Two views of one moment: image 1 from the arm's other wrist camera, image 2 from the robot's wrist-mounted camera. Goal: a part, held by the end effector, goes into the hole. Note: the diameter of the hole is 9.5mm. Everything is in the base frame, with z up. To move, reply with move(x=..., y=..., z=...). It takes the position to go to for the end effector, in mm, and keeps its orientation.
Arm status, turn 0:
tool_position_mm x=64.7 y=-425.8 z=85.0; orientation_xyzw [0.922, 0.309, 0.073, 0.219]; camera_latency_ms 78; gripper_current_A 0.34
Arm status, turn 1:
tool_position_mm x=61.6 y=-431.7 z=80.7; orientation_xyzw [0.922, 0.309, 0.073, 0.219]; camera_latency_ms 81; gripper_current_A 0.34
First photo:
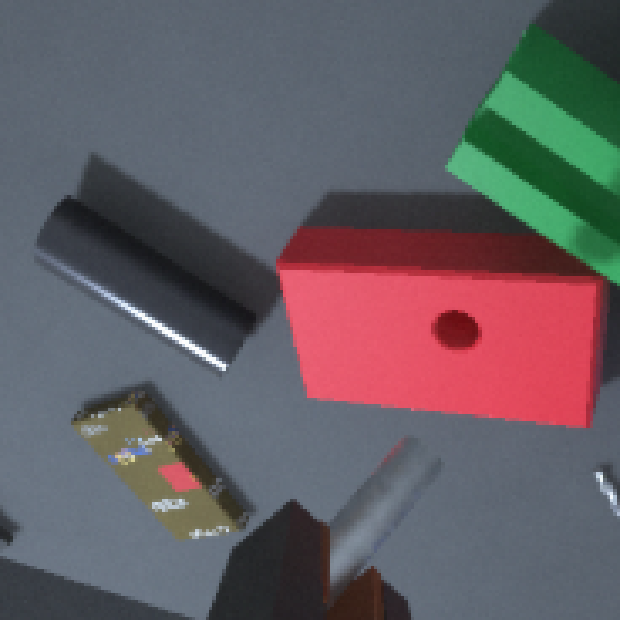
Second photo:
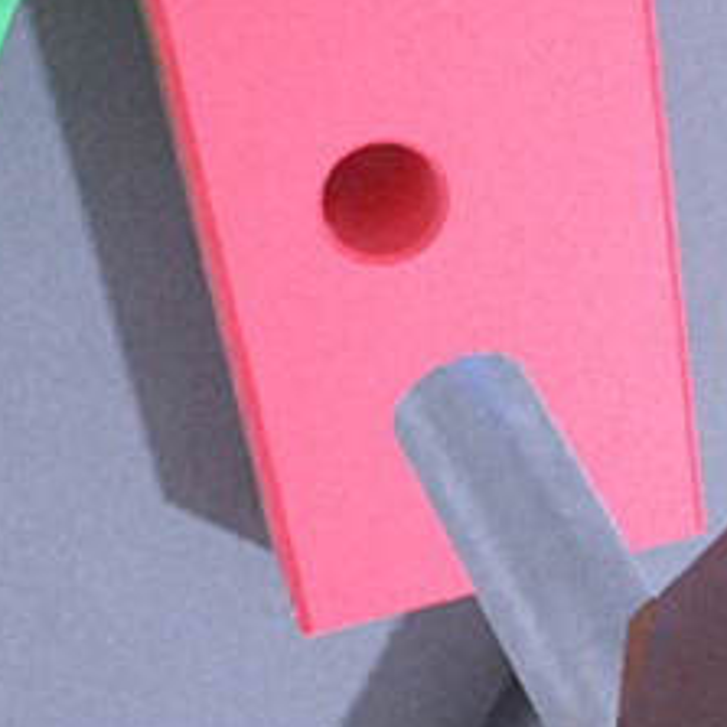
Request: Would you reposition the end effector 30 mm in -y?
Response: move(x=61.6, y=-461.7, z=80.7)

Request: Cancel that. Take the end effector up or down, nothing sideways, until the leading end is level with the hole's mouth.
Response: move(x=61.6, y=-431.7, z=41.0)
